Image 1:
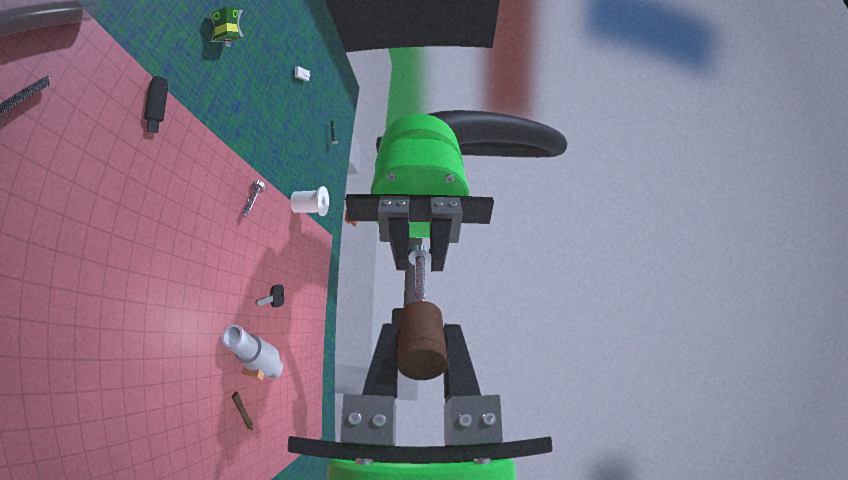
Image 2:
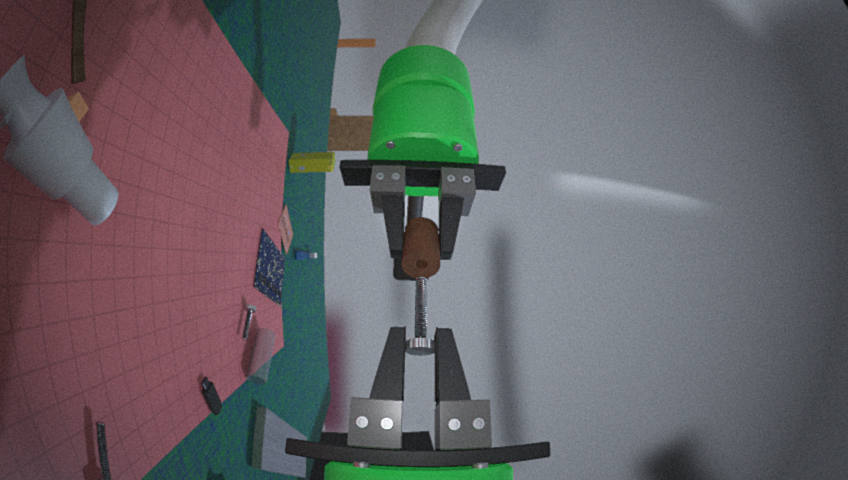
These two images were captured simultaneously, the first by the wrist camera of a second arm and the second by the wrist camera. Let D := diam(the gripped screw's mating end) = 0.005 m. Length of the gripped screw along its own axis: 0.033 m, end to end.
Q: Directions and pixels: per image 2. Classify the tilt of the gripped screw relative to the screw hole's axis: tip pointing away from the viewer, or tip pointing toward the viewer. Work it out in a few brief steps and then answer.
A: If it were straight, the gripped screw would be seen about 45° from end-on
It's seen about 59° from end-on
Its back end leans 59 - 45 = 14° away from the viewer, so its tip points toward the viewer
Final answer: Toward
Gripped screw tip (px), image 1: [420, 303]
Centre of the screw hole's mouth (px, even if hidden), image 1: [420, 317]
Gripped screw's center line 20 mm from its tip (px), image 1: [420, 270]
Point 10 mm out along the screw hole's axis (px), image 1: [420, 302]
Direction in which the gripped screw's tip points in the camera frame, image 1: [0.00, 0.69, -0.73]
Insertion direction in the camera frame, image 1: [0.01, 0.50, -0.87]
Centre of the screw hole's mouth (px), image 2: [421, 264]
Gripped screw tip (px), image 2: [421, 279]
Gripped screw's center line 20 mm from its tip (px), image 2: [420, 321]
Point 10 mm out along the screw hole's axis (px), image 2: [421, 280]
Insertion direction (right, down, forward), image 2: [0.02, -0.66, 0.75]
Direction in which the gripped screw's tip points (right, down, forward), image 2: [0.02, -0.82, 0.58]
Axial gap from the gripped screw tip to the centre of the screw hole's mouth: 9.5 mm
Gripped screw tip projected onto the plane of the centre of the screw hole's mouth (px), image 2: [421, 264]
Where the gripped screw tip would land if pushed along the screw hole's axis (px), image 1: [420, 317]
